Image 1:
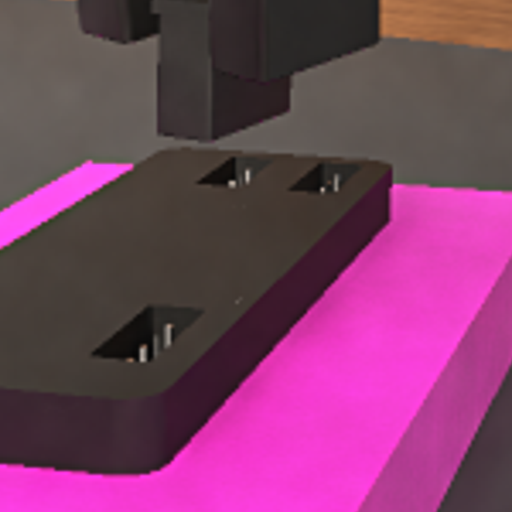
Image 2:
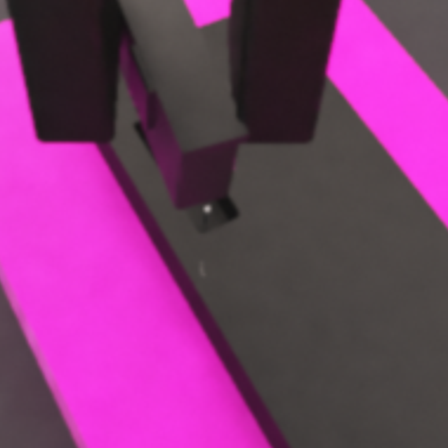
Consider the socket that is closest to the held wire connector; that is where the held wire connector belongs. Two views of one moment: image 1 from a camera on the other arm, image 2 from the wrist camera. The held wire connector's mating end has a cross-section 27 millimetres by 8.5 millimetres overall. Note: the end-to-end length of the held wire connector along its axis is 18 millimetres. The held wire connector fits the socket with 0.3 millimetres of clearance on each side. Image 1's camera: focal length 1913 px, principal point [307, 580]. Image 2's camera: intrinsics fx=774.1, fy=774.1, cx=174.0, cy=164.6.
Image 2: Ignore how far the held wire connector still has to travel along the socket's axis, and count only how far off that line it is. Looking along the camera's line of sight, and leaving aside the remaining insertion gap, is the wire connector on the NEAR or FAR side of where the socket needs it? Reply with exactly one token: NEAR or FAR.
NEAR
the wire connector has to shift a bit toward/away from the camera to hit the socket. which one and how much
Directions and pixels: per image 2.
away, 11.2 mm
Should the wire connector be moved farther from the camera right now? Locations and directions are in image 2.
Yes
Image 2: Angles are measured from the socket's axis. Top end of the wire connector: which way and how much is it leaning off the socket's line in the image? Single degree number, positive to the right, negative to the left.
-2°
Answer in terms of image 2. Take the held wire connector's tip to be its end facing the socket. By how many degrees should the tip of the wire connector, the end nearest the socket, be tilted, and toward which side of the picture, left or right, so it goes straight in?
2° to the left
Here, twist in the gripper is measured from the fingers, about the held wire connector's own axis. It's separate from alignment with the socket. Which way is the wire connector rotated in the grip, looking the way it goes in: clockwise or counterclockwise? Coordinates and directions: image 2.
counterclockwise
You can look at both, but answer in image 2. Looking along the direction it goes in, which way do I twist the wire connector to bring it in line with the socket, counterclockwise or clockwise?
Twist it 9° counterclockwise.
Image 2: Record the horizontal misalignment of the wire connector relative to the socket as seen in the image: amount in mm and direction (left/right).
3.2 mm left
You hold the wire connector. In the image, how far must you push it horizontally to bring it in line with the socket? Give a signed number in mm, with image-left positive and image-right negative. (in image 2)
-3.2 mm
